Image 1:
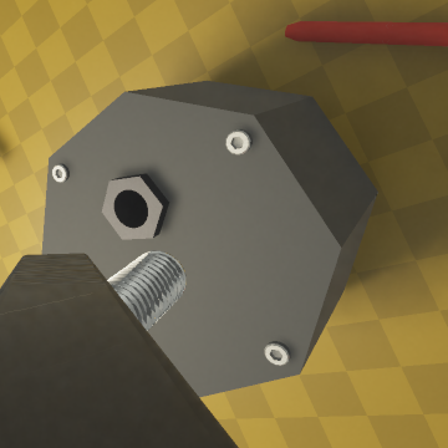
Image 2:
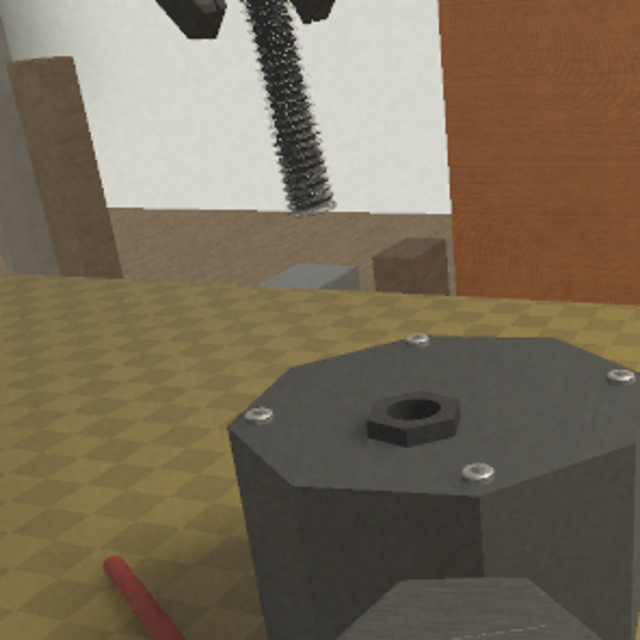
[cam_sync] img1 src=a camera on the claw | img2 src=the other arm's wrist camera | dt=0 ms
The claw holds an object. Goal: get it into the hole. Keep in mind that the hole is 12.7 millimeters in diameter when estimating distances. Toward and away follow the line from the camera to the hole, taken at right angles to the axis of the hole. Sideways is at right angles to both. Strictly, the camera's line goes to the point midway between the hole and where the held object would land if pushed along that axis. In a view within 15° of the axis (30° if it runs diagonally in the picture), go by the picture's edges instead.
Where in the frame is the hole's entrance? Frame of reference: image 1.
(130, 209)
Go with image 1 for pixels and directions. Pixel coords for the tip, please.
(161, 275)
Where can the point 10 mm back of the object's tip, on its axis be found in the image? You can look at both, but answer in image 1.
(141, 292)
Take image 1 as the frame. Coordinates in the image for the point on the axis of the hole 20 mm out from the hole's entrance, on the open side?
(94, 226)
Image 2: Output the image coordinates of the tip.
(312, 211)
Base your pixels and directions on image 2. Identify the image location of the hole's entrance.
(413, 409)
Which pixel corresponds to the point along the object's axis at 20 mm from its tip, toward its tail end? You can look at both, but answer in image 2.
(292, 119)
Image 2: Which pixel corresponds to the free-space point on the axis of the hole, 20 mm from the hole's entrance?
(405, 324)
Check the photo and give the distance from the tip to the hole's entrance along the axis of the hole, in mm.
40.5 mm
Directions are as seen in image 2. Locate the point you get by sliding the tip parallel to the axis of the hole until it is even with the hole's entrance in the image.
(334, 377)
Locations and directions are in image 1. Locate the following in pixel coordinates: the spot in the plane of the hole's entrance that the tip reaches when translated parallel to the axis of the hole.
(230, 224)
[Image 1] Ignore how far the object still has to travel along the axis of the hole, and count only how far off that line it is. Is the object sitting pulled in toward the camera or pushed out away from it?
Pulled in toward the camera, 25.8 mm.
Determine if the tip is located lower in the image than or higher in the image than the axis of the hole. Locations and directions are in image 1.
Lower
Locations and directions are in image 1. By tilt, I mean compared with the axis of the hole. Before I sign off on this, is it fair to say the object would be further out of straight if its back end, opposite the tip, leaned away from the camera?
No
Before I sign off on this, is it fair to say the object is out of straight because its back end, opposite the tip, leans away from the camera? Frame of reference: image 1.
No
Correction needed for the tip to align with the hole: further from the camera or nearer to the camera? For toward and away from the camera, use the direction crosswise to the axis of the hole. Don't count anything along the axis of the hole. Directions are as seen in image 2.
Nearer
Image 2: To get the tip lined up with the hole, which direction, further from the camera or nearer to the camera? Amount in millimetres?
Nearer, 26.3 mm
